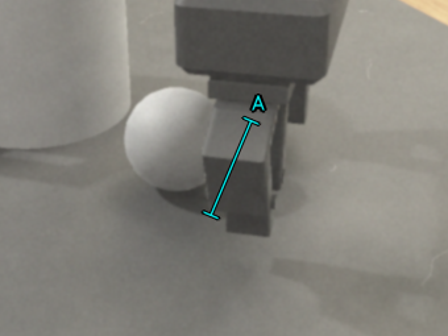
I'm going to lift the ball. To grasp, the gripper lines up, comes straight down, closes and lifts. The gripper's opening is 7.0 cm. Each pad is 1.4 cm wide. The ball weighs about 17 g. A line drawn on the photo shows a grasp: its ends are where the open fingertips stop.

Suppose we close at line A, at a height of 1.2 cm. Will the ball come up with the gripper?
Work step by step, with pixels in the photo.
Open fingertips: (210, 215) and (251, 120)
Way in: clear.
The fingers overlap it by 1.9 cm from their tips.
They meet a corner or a slope.
That's too steep for friction to hold.
Answer: No
